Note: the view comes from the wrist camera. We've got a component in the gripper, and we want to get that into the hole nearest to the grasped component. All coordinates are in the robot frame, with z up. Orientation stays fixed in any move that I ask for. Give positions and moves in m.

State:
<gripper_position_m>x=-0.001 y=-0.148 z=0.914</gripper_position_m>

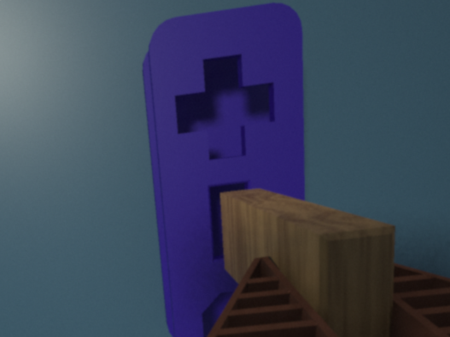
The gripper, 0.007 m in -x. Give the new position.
x=-0.008 y=-0.148 z=0.914
